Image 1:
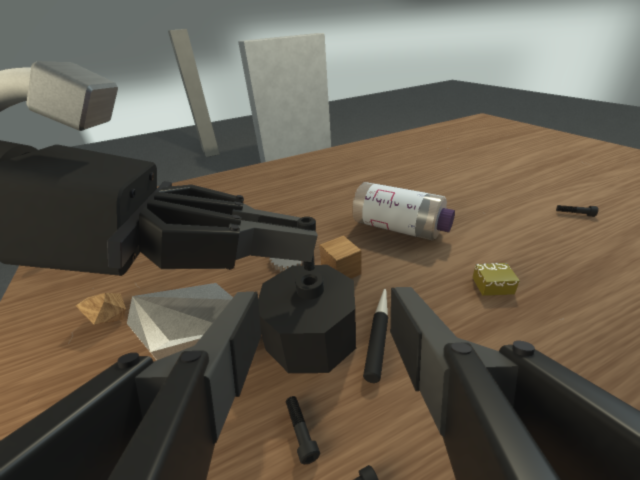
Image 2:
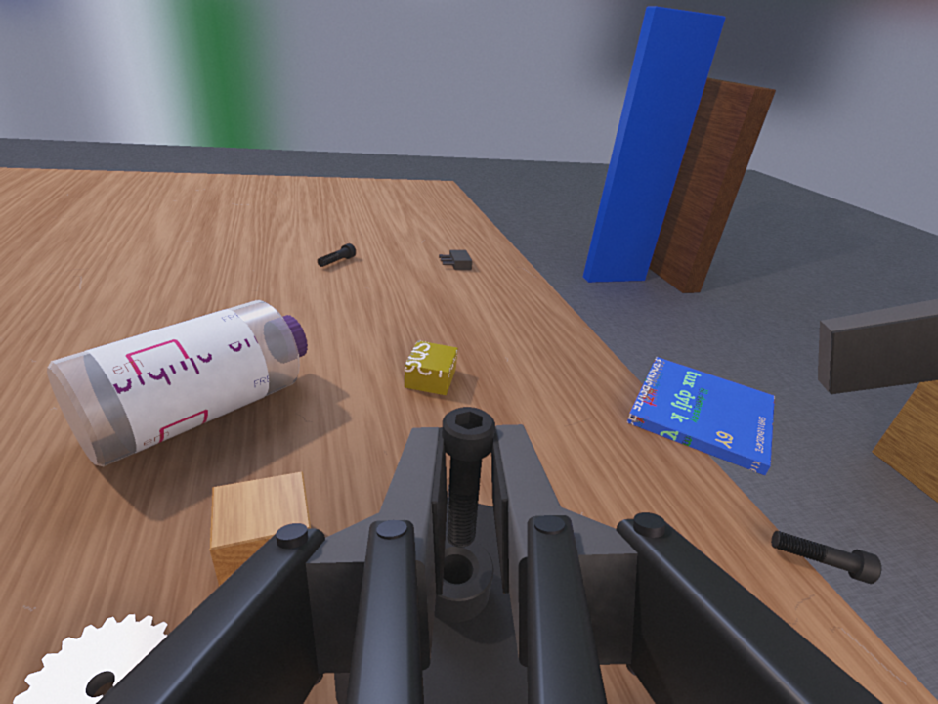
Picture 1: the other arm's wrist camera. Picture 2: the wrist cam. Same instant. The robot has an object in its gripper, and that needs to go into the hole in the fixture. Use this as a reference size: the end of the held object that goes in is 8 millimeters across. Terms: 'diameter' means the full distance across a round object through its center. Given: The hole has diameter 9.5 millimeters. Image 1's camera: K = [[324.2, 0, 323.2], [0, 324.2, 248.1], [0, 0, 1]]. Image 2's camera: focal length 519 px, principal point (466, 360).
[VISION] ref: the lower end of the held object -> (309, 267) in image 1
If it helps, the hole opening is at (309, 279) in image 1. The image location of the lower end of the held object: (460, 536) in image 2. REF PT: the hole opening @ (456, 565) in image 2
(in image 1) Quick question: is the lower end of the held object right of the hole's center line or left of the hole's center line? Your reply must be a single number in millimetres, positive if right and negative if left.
1.3
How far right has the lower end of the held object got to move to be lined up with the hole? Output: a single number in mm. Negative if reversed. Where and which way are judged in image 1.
-1.3
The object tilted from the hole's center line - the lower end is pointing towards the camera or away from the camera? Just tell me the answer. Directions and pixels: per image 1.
Towards
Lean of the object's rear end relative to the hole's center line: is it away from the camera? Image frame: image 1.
Yes
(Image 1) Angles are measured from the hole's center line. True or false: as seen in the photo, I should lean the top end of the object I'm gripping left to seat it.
True
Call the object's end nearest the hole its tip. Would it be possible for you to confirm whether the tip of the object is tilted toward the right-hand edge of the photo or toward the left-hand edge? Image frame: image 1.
It is tilted toward the left-hand edge.
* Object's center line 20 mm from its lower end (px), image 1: (307, 244)
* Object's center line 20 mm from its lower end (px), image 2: (464, 480)
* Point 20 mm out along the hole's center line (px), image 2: (463, 516)
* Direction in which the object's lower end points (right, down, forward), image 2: [-0.06, 0.86, 0.50]
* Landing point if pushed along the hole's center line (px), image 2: (456, 561)
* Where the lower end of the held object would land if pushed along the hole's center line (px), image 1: (310, 279)
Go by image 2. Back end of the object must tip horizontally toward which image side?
Right
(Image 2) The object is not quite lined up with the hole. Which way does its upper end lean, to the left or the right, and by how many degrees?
To the left, 3°
